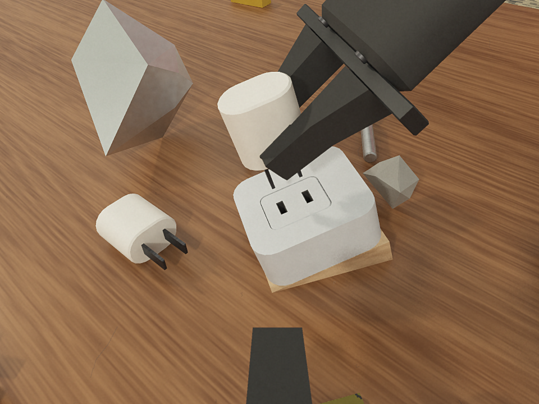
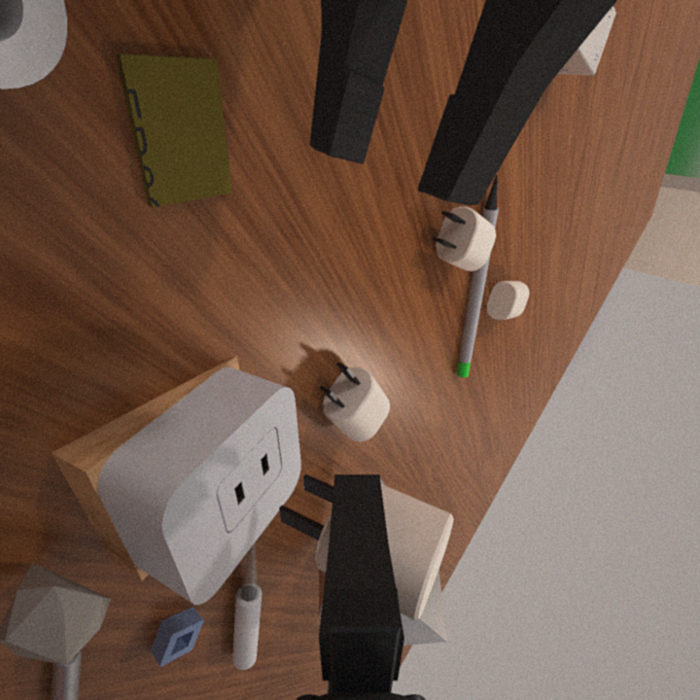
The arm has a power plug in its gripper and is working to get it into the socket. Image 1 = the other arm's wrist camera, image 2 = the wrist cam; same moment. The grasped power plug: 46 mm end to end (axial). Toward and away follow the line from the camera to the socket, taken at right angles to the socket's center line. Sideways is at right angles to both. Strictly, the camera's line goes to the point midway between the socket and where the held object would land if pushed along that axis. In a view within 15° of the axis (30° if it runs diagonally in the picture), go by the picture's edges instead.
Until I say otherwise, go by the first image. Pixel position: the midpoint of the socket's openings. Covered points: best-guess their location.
[294, 202]

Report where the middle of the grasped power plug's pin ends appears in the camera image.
[285, 179]

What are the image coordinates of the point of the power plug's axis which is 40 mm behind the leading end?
[258, 103]

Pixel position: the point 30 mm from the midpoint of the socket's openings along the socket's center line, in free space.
[276, 153]

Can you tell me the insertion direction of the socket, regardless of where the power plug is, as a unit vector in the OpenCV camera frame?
[0.28, 0.67, 0.69]

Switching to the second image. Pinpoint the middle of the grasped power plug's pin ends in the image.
[292, 496]

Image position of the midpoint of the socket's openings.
[252, 478]

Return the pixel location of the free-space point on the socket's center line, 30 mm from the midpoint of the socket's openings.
[335, 517]

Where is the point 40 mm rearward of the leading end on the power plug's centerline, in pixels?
[416, 555]

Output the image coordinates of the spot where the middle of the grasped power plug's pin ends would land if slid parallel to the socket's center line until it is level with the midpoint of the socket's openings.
[253, 478]

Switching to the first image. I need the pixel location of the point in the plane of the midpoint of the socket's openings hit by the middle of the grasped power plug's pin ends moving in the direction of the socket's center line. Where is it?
[294, 202]

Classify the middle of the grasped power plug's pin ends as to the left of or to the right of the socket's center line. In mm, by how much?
Left, 0.3 mm
